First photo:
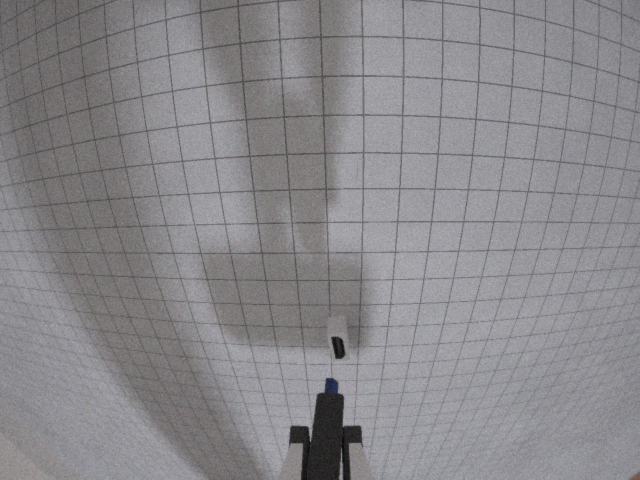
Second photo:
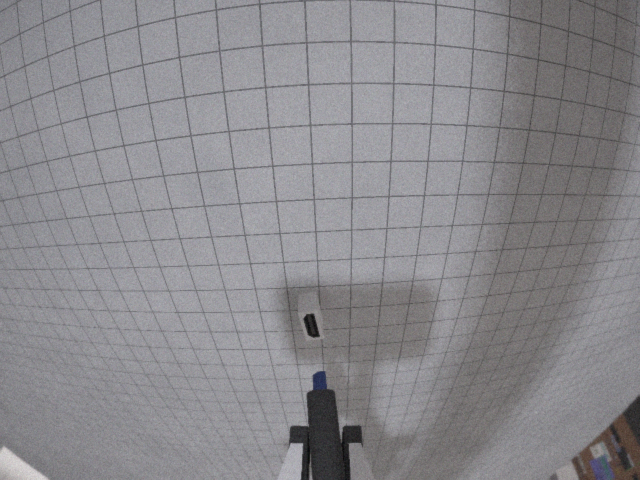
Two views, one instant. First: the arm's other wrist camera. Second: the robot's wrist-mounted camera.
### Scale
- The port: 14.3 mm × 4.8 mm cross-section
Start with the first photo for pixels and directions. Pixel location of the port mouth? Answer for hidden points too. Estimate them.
[338, 348]
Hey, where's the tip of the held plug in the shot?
[332, 389]
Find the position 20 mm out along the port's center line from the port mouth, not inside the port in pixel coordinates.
[338, 385]
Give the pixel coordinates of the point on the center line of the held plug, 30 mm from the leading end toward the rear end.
[325, 461]
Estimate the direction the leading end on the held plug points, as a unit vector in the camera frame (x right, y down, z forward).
[0.08, -0.44, 0.89]
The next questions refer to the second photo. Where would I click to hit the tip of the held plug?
[319, 381]
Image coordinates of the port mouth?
[311, 326]
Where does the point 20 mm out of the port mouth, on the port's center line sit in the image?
[312, 366]
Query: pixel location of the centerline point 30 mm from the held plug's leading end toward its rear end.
[326, 459]
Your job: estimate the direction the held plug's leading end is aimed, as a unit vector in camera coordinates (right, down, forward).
[-0.08, -0.57, 0.82]
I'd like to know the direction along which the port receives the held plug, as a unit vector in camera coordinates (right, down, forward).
[-0.04, -0.54, 0.84]
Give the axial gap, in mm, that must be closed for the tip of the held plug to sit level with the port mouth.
25 mm
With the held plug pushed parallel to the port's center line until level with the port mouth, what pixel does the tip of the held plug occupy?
[317, 331]
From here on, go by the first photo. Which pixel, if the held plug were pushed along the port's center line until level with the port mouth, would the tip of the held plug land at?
[333, 342]
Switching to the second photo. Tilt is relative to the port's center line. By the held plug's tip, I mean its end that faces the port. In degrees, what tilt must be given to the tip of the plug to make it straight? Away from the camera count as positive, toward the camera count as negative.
+2.2°
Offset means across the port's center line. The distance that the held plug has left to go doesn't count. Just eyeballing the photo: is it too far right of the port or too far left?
It's too far right.
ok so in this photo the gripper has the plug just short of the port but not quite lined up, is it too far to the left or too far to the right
too far to the right
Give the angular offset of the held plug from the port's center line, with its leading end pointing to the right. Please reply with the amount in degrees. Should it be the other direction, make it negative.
-2.5
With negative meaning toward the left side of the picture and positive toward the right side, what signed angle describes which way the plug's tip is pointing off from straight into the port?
-2.5°
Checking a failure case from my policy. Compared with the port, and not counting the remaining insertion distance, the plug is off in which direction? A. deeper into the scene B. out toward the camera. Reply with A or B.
A
